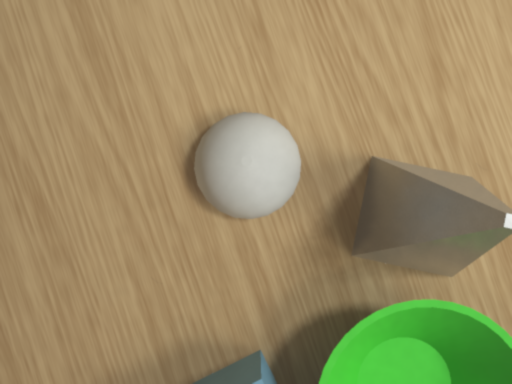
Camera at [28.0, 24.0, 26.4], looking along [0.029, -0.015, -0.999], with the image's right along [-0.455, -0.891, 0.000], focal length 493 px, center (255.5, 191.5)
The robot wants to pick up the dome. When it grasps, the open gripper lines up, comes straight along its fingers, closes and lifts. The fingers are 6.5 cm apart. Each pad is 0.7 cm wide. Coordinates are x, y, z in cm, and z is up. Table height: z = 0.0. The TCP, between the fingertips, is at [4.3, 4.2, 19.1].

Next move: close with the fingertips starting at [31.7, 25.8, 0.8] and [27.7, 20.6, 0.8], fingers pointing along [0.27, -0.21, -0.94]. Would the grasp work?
Yes.
